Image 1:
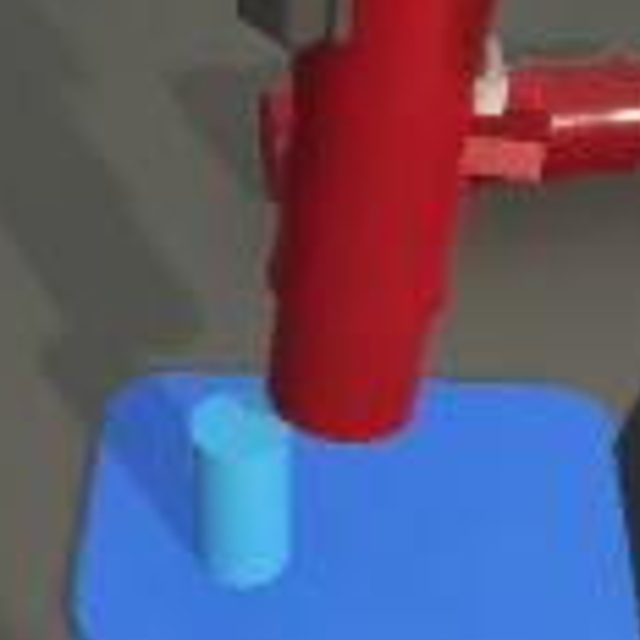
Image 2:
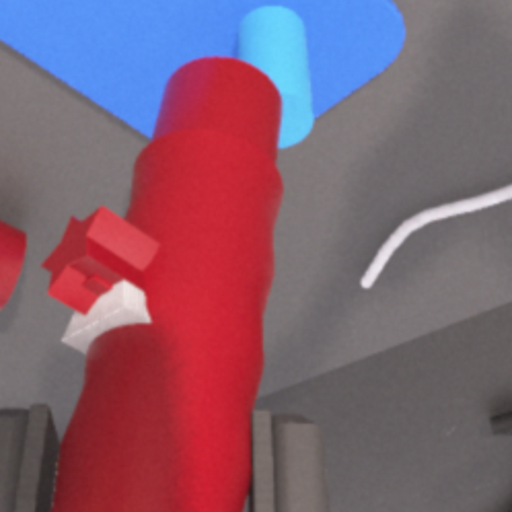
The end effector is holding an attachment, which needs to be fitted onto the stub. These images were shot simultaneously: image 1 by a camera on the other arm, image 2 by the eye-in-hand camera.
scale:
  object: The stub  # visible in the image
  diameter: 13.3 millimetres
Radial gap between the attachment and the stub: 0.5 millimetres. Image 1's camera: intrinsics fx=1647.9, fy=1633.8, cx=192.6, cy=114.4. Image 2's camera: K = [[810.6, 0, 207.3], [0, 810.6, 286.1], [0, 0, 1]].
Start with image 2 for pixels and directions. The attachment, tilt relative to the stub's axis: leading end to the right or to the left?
right
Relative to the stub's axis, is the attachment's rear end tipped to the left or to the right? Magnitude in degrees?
7° left
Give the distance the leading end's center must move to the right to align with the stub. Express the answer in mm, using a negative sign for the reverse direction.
8.8
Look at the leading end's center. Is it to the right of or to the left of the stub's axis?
left
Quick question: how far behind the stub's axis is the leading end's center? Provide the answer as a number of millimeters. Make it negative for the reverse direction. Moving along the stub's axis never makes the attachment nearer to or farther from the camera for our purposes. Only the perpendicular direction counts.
-9.7
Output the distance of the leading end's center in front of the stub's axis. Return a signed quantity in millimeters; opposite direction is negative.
9.7
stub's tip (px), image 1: [239, 424]
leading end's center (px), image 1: [340, 396]
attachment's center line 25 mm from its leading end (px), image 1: [363, 234]
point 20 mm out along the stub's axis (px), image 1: [238, 307]
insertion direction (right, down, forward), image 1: [0.03, 0.85, 0.53]
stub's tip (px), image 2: [275, 121]
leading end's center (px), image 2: [222, 104]
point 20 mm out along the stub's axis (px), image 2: [280, 207]
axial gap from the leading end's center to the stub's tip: 5.8 mm
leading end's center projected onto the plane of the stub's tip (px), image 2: [222, 80]
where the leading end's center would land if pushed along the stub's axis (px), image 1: [339, 429]
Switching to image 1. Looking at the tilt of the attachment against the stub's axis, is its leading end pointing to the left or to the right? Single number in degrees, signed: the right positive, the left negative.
-6
